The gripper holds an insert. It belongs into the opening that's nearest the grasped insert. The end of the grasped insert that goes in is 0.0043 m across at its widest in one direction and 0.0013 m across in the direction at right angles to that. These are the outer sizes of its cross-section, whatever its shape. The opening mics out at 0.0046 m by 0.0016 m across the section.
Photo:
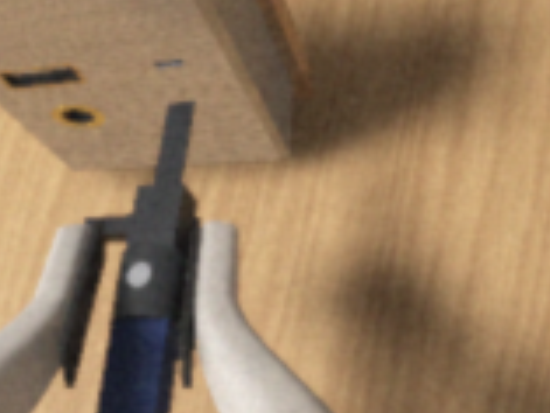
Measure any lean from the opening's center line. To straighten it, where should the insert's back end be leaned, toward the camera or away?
It should be leaned away from the camera.
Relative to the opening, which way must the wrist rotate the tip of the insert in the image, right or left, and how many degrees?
Left, 4 degrees
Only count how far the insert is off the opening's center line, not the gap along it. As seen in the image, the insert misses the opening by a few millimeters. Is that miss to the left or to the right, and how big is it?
To the right, 3 mm
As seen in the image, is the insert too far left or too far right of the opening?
Too far right
